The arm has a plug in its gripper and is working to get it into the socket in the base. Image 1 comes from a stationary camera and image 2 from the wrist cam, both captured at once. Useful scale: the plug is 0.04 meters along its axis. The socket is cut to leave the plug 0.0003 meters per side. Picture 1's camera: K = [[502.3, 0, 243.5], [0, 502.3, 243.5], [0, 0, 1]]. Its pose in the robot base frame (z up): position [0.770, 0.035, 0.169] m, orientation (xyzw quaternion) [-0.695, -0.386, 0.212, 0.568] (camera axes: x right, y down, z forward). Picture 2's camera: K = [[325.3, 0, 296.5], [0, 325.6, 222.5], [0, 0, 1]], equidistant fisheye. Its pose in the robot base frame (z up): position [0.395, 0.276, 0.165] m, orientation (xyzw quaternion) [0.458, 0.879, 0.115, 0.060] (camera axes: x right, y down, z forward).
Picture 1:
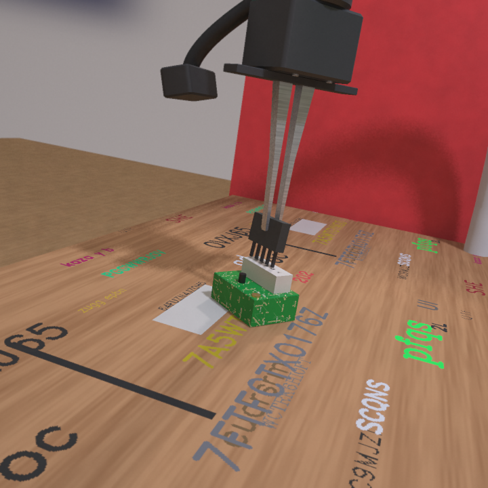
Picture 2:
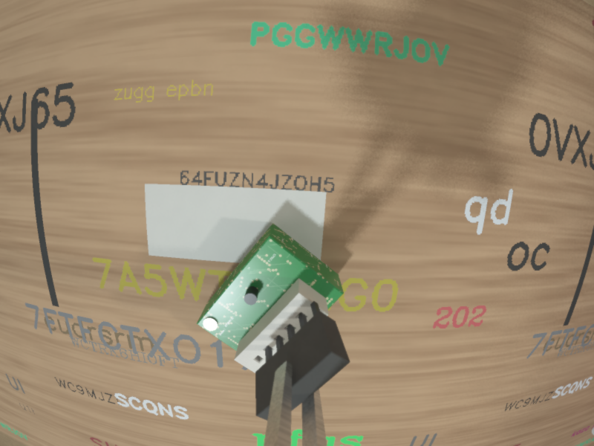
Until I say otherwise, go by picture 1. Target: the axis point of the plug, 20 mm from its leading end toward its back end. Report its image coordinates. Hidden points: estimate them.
[266, 239]

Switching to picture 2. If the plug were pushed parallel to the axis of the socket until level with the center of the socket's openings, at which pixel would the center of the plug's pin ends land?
[290, 326]

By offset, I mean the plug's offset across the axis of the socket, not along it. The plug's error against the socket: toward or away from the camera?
Toward

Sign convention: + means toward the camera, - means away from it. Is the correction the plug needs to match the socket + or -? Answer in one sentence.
The correction is -.

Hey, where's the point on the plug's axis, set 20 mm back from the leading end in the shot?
[295, 356]

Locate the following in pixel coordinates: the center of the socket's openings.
[279, 339]

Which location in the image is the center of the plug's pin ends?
[290, 327]

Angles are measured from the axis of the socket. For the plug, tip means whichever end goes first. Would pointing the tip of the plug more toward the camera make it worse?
Yes

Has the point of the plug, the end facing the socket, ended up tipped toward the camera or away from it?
Toward the camera

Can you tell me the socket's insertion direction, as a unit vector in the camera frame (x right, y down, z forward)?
[0.00, -0.26, 0.97]

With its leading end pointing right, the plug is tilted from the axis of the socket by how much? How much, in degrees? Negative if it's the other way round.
-6

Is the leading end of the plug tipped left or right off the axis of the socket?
Left

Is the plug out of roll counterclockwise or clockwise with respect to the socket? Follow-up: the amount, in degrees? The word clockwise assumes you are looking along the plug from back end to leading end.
1 degree clockwise

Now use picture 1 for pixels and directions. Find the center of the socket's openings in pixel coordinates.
[267, 265]

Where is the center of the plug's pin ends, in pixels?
[261, 261]

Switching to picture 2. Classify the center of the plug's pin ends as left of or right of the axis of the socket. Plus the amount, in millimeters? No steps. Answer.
5 mm right

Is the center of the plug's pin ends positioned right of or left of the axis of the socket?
Right

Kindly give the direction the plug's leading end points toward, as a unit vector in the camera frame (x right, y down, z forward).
[-0.11, -0.31, 0.94]

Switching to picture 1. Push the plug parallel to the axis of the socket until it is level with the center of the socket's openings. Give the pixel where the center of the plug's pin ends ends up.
[261, 262]
